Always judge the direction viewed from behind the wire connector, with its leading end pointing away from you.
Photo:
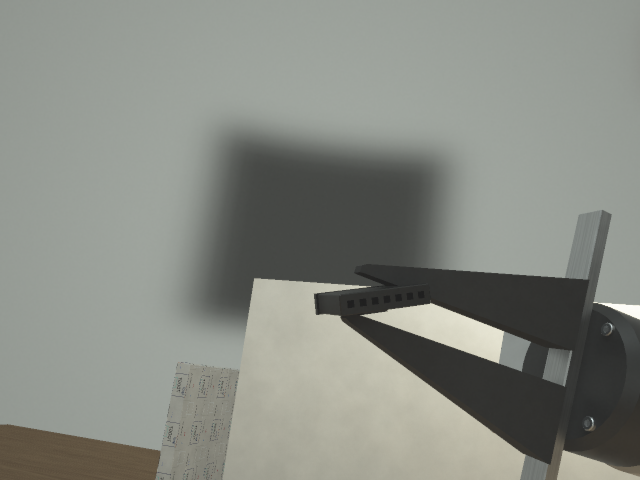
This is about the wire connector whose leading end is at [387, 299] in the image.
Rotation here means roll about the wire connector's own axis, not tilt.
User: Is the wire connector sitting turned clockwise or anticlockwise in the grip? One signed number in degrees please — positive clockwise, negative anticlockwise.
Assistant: 25

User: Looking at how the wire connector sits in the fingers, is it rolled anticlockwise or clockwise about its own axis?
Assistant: clockwise
